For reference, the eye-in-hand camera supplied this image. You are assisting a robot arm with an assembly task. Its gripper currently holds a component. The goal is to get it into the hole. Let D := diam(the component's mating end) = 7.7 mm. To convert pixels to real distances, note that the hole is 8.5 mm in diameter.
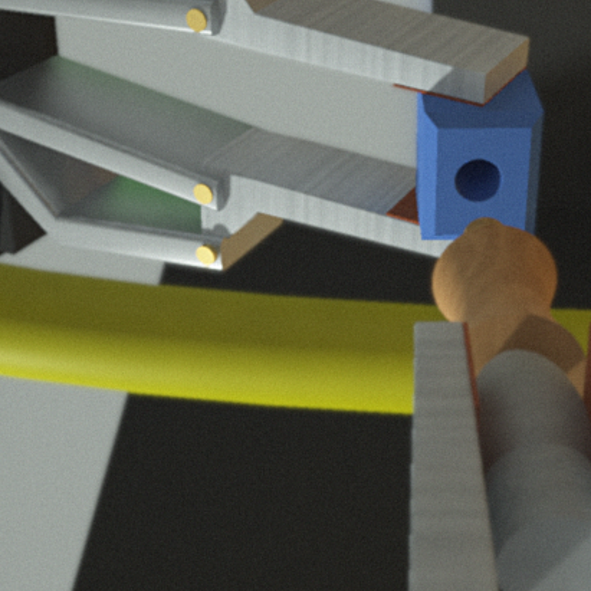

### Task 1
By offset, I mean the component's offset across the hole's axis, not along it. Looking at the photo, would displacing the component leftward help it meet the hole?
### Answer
No
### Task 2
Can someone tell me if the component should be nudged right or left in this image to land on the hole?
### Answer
It should be nudged right.
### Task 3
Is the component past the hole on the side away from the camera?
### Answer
Yes
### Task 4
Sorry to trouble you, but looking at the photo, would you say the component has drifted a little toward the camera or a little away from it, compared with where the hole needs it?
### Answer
away
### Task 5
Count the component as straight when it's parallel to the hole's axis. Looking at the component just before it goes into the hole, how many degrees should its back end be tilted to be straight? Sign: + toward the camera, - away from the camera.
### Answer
-5°
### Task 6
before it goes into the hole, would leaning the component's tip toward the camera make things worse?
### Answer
no
